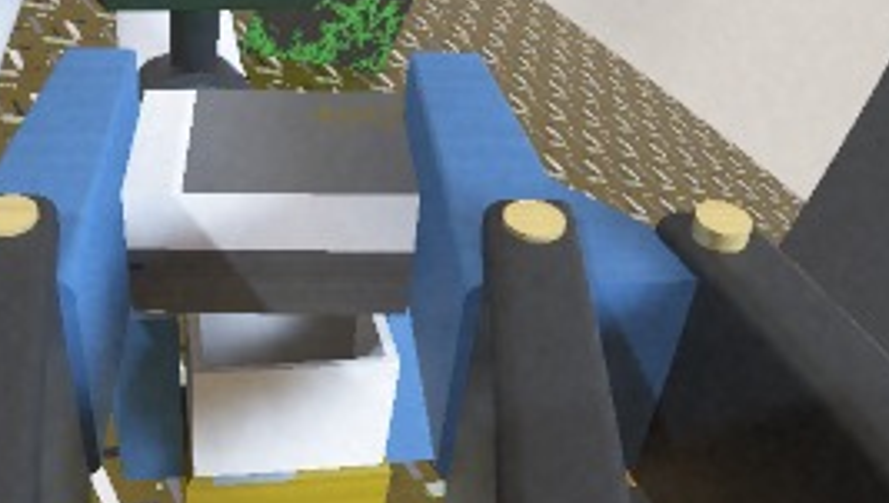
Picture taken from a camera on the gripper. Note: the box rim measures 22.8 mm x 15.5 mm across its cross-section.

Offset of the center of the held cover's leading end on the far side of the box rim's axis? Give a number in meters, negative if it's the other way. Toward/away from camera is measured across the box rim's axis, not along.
-0.0008
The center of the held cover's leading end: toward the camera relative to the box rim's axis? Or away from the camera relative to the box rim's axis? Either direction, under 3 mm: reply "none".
none
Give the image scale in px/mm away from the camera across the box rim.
5.7
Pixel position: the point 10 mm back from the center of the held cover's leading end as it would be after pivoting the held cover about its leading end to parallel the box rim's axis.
[274, 176]
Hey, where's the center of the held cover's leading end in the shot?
[270, 255]
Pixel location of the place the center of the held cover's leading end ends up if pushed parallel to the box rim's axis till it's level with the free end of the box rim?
[266, 325]
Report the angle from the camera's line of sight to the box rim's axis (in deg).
49.4
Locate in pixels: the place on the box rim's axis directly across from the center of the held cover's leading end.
[292, 252]
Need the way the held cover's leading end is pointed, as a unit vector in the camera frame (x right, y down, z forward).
[-0.01, 0.84, 0.54]
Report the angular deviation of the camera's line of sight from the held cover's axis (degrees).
52.9
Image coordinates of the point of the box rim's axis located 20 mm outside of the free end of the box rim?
[298, 174]
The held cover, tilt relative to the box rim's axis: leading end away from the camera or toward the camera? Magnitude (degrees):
0.3 degrees away
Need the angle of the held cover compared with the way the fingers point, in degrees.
90.0
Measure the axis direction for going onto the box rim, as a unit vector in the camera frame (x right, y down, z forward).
[-0.05, 0.84, 0.54]
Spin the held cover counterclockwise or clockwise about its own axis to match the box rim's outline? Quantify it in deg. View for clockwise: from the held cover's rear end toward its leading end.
7.6 degrees counterclockwise
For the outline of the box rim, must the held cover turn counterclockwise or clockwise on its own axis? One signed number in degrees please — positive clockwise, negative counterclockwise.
-7.6
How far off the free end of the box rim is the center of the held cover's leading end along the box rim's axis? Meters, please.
0.0100 m
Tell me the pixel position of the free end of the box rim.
[288, 322]
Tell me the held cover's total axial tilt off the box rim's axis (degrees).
2.1
